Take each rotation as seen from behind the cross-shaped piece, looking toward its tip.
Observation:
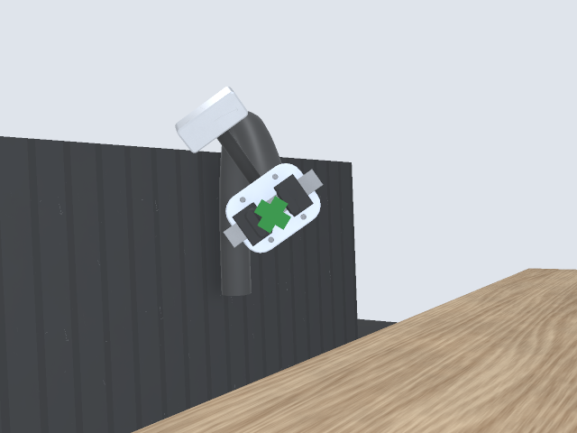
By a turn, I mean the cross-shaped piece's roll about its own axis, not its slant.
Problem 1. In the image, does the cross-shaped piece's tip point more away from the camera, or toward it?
toward

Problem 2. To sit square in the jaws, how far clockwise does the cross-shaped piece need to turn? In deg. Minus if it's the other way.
-24
